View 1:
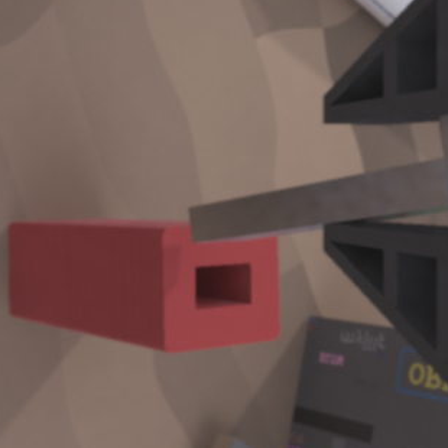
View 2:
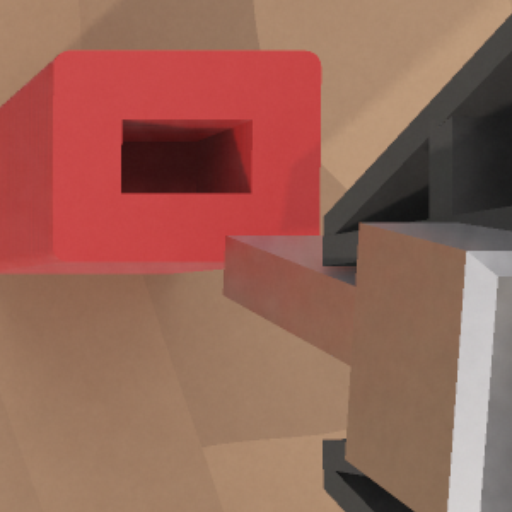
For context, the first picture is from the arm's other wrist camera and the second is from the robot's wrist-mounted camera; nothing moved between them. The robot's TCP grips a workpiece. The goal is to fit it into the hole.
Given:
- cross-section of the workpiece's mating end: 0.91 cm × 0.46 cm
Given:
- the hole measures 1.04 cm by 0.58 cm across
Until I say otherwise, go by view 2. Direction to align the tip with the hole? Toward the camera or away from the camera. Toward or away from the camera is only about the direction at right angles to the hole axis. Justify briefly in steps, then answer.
View 2: tip at (283, 265), hole at (186, 156)
View 1: tip at (213, 224), hole at (223, 285)
Let g be the gap along the axis, d the offset away from view 2's camera, and s the offset downward in view 2
s ≈ 9.8 mm
In view 2 it looks 4.0 mm out along the axis: 0.27 g + 0.95 d - 0.14 s = 4.0
In view 1 it looks -2.0 mm out along the axis: 0.69 g - 0.68 d - 0.26 s = -2.0
Solving: g = 5.0 mm, d = 4.2 mm
So: toward
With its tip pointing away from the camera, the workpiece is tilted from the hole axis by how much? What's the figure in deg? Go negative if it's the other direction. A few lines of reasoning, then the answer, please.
Tip at (283, 265)
30 mm back along its center line: (428, 324)
If it were straight, that would be at (457, 250)
The difference has a component of 41.2 px toward the camera
At about 17.6 px/mm, that's 41.2 / 17.6 = 2.3 mm
Its back end leans asin(2.3 / 30) = 4° that way, so its tip points away from the camera
So: +4
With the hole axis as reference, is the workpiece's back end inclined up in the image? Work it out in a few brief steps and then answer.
Tip at (283, 265)
30 mm back along its center line: (428, 324)
If it were straight, that would be at (457, 250)
The difference has a component of 66.7 px down in the image
At about 17.55 px/mm, that's 66.7 / 17.55 = 3.8 mm
Its back end leans asin(3.8 / 30) = 7° that way, so its tip points up in the image
So: no
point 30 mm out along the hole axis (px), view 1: (418, 308)
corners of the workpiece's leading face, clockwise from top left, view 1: (185, 207), (236, 206), (240, 241), (189, 243)
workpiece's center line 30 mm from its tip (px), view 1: (426, 189)
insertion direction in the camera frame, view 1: [-0.50, 0.03, 0.87]
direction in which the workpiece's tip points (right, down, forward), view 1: [-0.53, 0.17, 0.83]
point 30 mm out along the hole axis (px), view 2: (321, 107)
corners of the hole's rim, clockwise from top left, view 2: (121, 119), (252, 119), (251, 193), (121, 193)
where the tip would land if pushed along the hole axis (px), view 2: (262, 266)
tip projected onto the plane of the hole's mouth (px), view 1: (188, 223)
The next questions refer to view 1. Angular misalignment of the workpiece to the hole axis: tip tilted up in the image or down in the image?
down
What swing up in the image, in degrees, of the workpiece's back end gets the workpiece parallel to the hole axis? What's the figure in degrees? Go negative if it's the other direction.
-8
